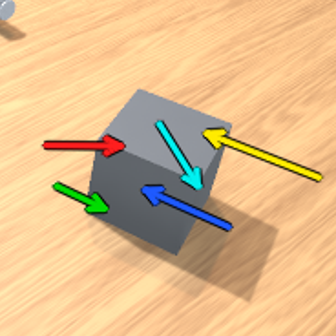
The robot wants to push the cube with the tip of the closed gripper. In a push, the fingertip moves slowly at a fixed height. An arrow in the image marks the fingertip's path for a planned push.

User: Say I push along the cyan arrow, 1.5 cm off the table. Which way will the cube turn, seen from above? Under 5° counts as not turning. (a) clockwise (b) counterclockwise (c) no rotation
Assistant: a
